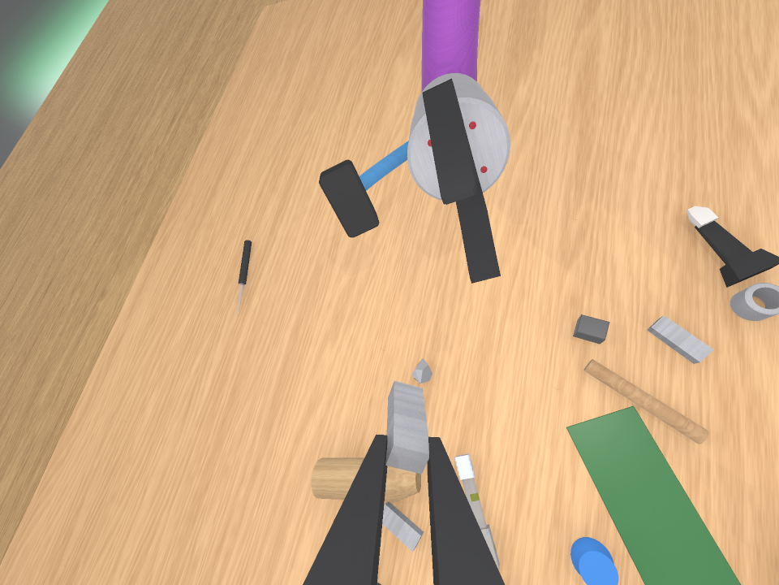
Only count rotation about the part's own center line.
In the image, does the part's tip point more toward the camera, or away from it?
Away
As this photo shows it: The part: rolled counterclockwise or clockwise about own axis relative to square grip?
Clockwise
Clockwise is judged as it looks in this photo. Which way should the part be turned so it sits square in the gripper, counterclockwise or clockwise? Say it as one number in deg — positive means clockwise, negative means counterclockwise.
-17
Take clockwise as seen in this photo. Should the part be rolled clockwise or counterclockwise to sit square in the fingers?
Counterclockwise
